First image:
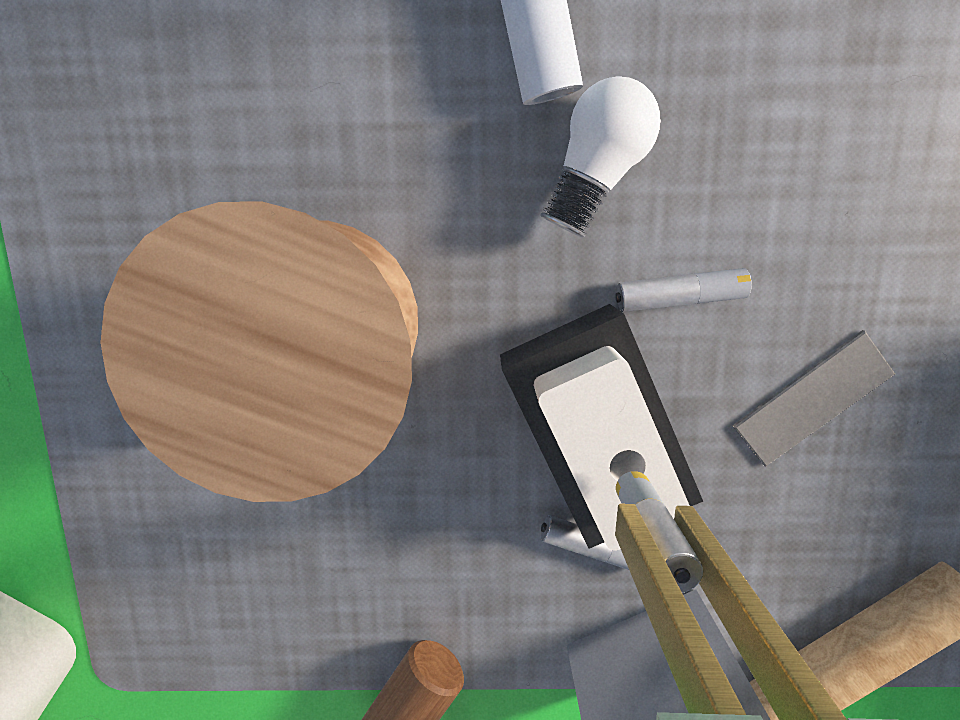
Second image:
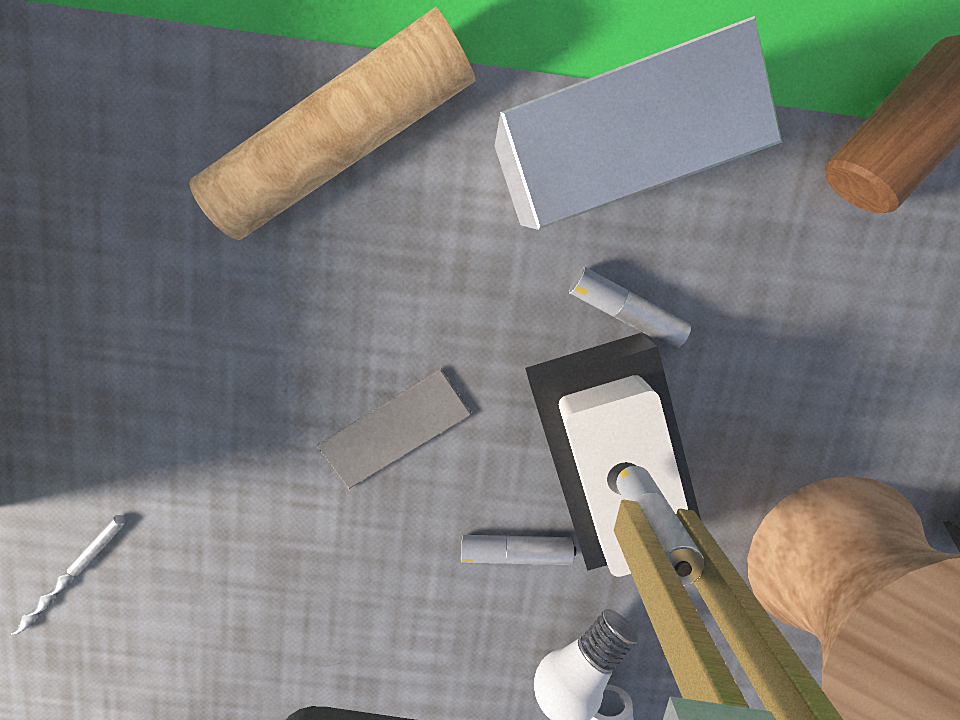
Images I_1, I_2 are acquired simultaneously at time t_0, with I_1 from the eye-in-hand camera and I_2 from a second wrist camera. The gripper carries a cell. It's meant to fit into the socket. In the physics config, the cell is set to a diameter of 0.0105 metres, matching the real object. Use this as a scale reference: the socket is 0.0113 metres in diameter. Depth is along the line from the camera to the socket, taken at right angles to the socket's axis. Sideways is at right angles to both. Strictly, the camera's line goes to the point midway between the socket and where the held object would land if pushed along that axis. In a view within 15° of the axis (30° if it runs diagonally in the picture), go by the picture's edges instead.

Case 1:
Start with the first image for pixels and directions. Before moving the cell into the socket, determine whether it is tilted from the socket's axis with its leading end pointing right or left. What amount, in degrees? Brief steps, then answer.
Leading end at [632, 486]
30 mm back along its center line: [662, 540]
If it were straight, that would be at [662, 540]
The difference has a component of 0.0 px left
At about 3.99 px/mm, that's 0.0 / 3.99 = 0.0 mm
Its tail end leans asin(0.0 / 30) = 0° that way
Answer: 0°

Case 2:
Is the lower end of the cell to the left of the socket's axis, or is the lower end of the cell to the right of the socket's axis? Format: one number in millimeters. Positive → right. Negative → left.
-1.7

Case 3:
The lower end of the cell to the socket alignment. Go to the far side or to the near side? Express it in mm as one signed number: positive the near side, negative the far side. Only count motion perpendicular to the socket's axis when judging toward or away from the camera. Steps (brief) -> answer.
The first image: leading end at [632, 486], socket at [627, 466]
The second image: leading end at [633, 481], socket at [624, 478]
Let g be the gap along the axis, d the offset away from the first image's camera, and s the offset to the right in the first image
s ≈ -1.7 mm
In the first image it looks 5.8 mm out along the axis: 0.47 g + 0.88 d + 0.01 s = 5.8
In the second image it looks 1.8 mm out along the axis: 0.48 g - 0.87 d - 0.1 s = 1.8
Solving: g = 7.8 mm, d = 2.4 mm
Answer: 2.4
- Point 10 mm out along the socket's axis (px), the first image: [635, 481]
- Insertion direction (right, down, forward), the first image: [0.00, -0.24, 0.97]
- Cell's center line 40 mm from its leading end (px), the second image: [676, 557]
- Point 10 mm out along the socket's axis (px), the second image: [632, 493]
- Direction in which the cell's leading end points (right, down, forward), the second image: [0.00, -0.24, 0.97]
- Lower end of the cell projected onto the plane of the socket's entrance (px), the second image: [627, 470]
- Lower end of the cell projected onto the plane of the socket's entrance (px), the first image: [626, 475]
